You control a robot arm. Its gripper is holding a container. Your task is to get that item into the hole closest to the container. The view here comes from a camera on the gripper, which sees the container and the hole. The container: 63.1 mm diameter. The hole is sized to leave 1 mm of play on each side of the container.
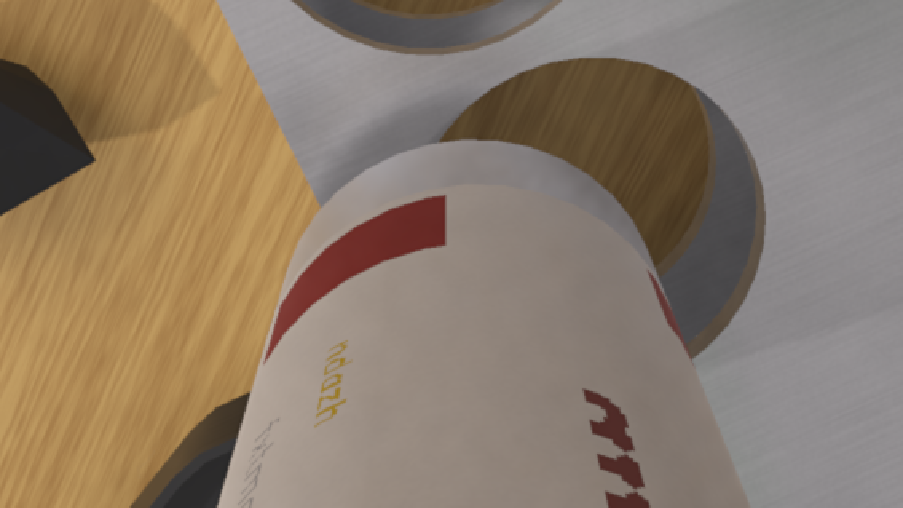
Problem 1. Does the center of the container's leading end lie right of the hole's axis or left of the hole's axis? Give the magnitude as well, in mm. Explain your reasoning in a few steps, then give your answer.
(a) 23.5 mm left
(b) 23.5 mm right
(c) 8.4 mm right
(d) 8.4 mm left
Leading end at (471, 309), hole at (590, 232)
Gap along the axis ≈ 11.8 mm
Pushed straight in, it lands at (468, 281)
Its miss has a component of 129.8 px left
Scale that way ≈ 5.53 px/mm
Offset = 129.8 / 5.53 = 23.5 mm
So: a
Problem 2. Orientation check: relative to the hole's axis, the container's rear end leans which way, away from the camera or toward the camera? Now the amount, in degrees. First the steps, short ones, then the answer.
If it were straight, the container would be seen about 25° from end-on
It's seen about 30° from end-on
Its rear end leans 30 - 25 = 5° away from the camera, so its leading end points toward the camera
So: Away, 5°
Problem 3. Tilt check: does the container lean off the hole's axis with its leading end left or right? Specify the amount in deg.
Right, 2°
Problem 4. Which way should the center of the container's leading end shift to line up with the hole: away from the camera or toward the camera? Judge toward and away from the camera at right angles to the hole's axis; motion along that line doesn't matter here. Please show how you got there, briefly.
Leading end at (471, 309), hole at (590, 232)
Gap along the axis ≈ 11.8 mm
Pushed straight in, it lands at (468, 281)
Its miss has a component of 17.4 px away from the camera
Scale that way ≈ 5.17 px/mm
Offset = 17.4 / 5.17 = 3.4 mm
So: Toward
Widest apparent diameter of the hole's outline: 358 px
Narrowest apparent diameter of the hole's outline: 333 px
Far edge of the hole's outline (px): (626, 390)
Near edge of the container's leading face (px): (429, 152)
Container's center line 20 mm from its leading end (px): (474, 376)
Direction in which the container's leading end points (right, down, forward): [-0.08, -0.27, 0.96]
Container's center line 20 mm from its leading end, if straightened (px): (476, 367)
